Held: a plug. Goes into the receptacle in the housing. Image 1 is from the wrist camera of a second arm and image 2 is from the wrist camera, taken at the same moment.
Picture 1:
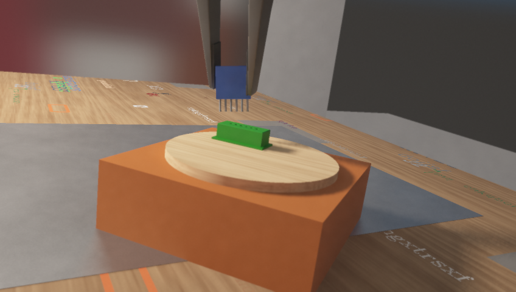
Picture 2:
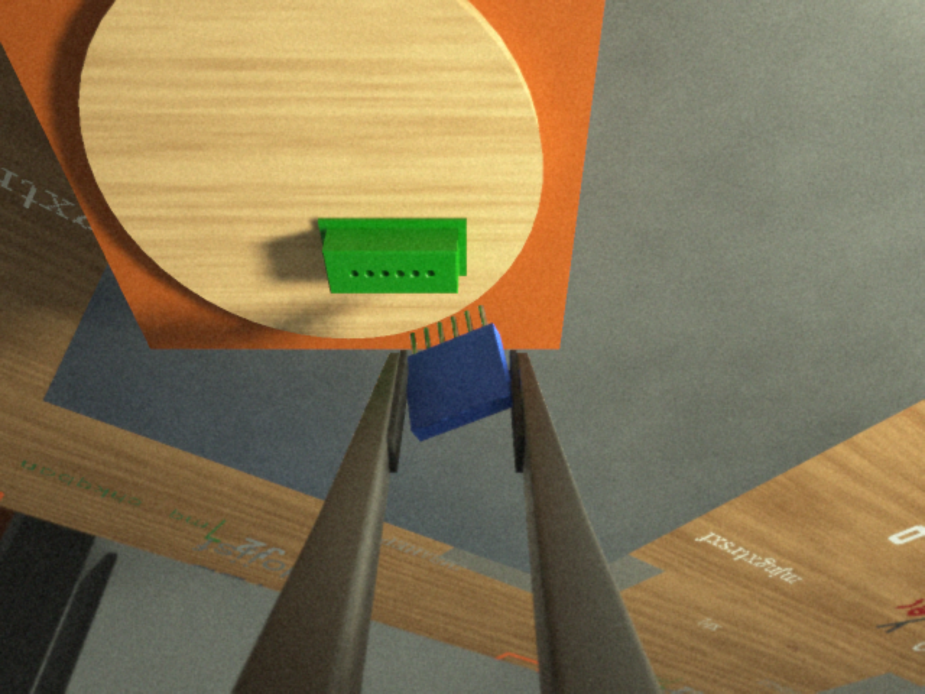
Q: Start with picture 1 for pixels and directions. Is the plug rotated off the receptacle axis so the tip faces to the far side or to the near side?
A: Near side
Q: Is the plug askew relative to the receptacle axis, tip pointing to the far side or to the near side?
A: Near side
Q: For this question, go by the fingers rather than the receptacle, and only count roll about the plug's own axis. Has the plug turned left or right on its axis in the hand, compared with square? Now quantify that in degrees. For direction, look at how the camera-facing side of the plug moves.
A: Right, 22.2°
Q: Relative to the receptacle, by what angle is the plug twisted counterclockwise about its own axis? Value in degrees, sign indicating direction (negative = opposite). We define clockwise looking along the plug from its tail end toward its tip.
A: 22.3
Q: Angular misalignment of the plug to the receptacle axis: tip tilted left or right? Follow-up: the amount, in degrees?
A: Right, 7.7°
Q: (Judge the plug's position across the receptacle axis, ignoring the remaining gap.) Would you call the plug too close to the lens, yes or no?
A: No
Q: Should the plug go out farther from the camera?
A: No
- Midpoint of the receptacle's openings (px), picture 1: [244, 126]
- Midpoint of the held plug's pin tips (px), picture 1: [233, 111]
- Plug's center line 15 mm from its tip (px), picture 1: [233, 87]
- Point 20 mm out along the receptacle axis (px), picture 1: [248, 94]
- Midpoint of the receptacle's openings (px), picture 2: [391, 273]
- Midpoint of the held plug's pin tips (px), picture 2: [446, 320]
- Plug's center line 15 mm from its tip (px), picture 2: [455, 368]
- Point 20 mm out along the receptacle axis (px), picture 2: [384, 336]
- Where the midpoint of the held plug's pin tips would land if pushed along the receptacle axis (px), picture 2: [447, 303]
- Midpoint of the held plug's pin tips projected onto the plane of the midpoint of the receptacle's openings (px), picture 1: [232, 120]
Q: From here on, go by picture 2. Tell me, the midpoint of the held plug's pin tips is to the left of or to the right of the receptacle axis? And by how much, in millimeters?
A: Right, 13.4 mm
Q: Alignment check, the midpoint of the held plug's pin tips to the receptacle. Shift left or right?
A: Left
